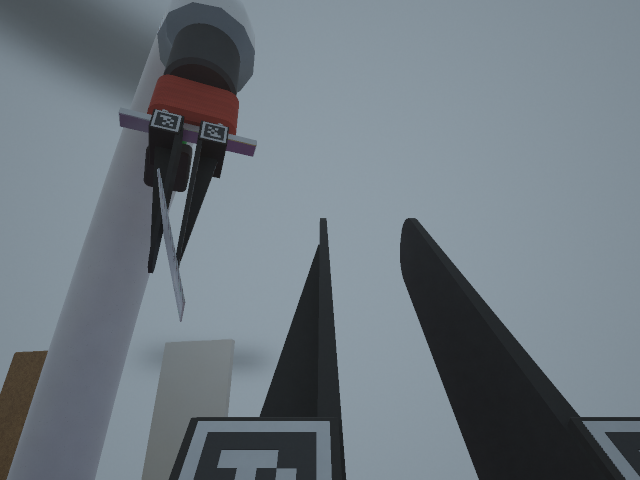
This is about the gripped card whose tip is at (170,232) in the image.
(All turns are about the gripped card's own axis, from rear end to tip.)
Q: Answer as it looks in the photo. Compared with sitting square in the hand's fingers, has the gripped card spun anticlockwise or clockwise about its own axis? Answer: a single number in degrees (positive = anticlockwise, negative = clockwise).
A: 19
